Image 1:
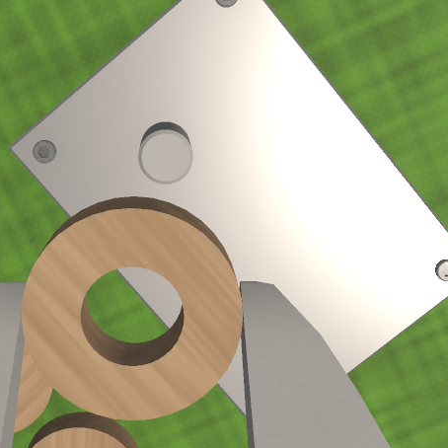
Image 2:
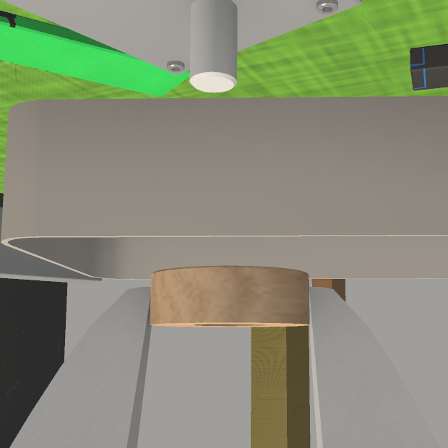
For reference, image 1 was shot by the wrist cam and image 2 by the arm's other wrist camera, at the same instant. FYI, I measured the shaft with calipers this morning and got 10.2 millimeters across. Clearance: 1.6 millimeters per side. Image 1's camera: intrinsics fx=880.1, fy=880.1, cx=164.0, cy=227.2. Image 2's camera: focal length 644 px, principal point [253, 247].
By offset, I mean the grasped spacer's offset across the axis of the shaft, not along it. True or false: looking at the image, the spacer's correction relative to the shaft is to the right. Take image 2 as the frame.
False

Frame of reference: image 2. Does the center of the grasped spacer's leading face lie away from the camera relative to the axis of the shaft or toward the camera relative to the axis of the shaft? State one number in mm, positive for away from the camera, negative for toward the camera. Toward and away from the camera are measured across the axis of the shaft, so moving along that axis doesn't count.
-14.5
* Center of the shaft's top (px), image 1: [165, 157]
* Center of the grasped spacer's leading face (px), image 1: [134, 297]
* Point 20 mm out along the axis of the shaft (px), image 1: [165, 173]
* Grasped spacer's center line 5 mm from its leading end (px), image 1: [133, 307]
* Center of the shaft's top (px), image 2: [213, 84]
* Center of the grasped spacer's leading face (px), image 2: [230, 274]
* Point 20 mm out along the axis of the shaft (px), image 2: [212, 174]
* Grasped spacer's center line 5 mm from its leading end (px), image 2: [230, 301]
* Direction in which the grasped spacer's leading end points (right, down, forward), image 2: [0.00, -0.99, 0.15]
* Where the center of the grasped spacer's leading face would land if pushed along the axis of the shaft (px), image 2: [231, 55]
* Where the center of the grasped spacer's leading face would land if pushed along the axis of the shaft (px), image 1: [142, 233]
